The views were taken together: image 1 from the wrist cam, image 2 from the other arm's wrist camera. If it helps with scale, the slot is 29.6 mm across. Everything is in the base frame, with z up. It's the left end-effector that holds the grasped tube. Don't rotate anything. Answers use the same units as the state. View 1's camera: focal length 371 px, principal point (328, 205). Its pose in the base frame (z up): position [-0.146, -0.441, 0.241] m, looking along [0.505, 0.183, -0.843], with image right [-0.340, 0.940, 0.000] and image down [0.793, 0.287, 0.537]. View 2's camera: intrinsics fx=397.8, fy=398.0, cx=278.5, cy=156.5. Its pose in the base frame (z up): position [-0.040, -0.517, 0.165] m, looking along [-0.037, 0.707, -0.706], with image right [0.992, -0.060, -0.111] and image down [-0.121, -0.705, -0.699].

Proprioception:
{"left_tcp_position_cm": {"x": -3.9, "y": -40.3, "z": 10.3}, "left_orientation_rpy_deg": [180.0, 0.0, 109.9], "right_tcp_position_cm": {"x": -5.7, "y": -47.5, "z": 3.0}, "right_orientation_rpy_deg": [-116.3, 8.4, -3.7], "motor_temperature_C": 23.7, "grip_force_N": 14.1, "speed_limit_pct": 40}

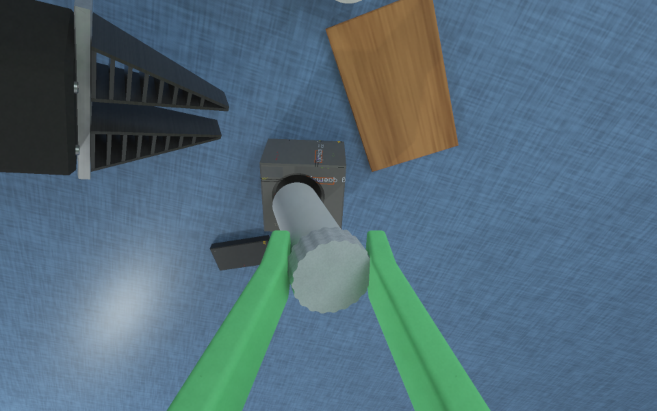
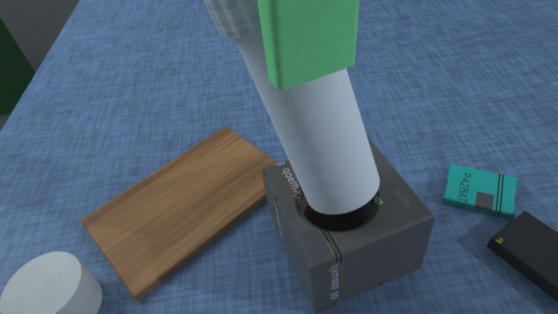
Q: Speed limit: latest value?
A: 40%
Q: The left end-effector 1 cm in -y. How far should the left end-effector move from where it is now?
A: {"x": 0.0, "y": -1.0, "z": 0.0}
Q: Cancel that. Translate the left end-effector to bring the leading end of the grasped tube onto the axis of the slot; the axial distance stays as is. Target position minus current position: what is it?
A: {"x": -0.2, "y": 0.1, "z": 0.0}
